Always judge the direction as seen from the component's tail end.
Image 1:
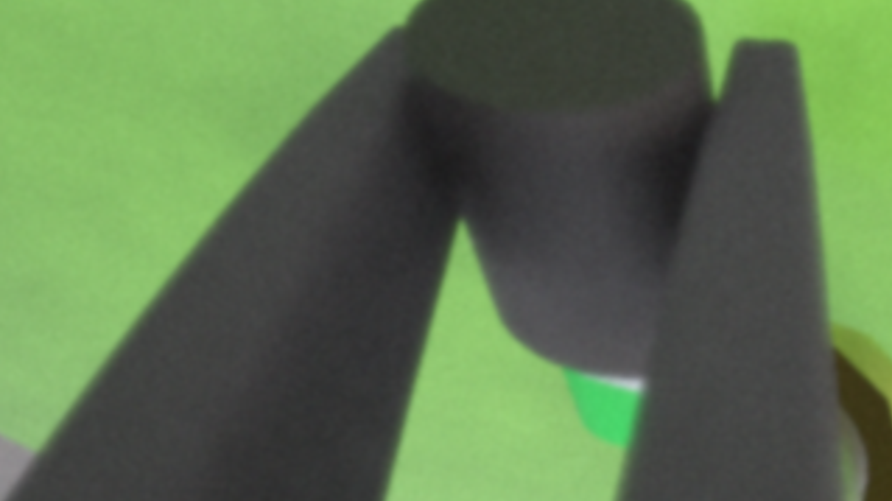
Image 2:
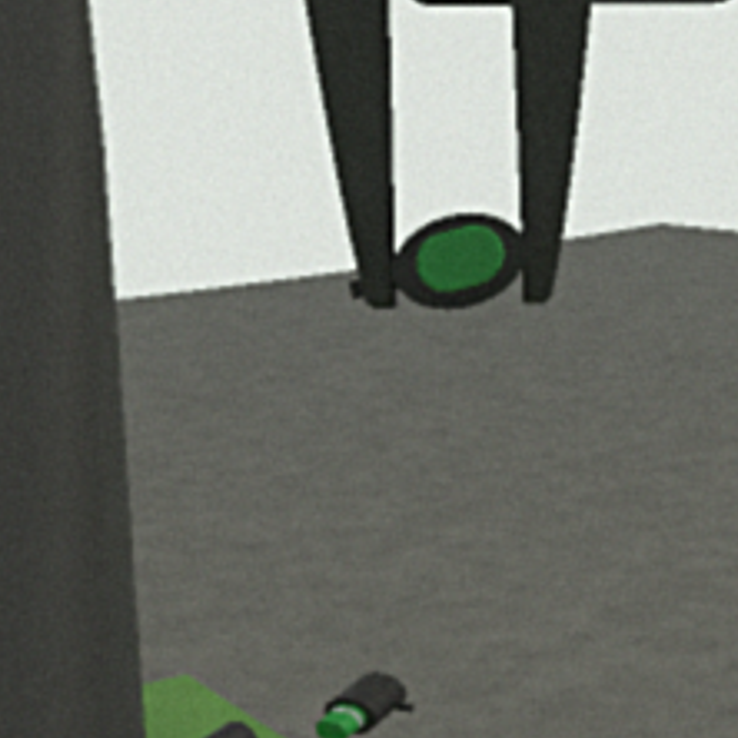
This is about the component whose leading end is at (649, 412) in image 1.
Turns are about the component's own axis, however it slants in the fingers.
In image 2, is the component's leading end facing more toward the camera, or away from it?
Toward

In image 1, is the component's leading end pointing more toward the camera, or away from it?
Away

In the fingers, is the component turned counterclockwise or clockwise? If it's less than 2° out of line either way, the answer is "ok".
Clockwise
